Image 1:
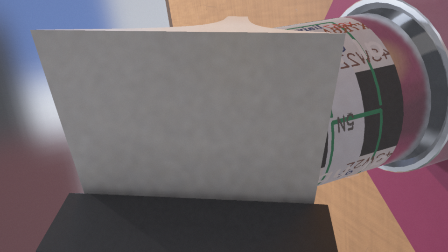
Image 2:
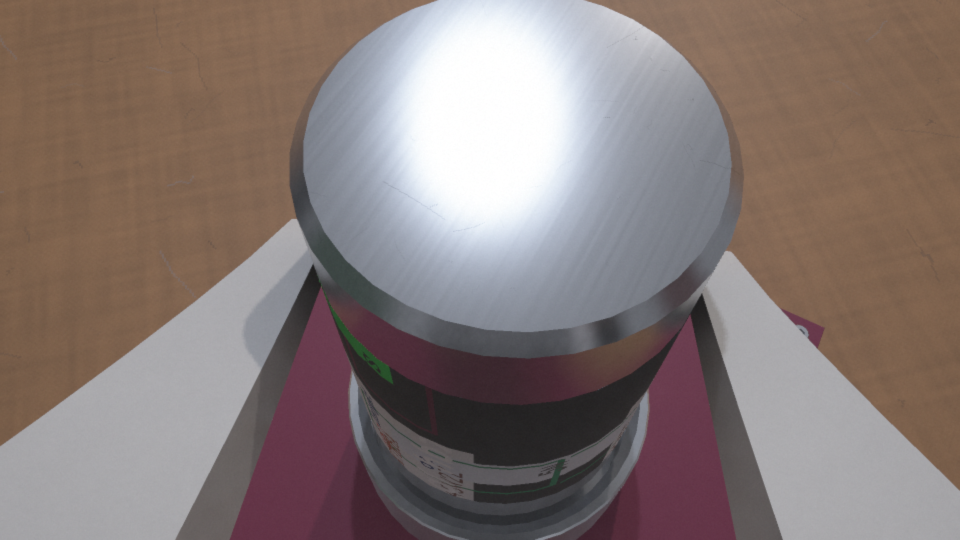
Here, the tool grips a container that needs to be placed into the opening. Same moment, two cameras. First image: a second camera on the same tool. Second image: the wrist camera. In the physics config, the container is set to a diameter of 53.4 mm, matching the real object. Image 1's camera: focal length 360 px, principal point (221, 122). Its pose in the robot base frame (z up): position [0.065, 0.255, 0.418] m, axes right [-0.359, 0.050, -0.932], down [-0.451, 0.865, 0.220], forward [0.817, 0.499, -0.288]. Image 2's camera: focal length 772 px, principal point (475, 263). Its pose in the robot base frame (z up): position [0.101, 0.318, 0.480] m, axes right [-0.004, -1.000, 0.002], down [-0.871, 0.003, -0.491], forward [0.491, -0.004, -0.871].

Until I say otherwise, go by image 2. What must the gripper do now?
It's lined up and straight, so slide it straight in.
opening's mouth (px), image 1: (374, 87)
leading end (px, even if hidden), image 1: (371, 89)
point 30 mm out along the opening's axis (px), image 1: (302, 104)
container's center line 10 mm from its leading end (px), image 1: (348, 94)
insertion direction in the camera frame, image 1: [0.93, -0.22, 0.29]
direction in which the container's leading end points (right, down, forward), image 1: [0.93, -0.22, 0.29]
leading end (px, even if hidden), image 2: (497, 385)
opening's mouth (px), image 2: (498, 387)
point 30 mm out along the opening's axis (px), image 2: (503, 327)
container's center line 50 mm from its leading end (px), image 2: (506, 268)
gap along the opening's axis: 1.5 mm
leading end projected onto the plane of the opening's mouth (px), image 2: (497, 387)
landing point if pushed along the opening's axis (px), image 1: (374, 88)
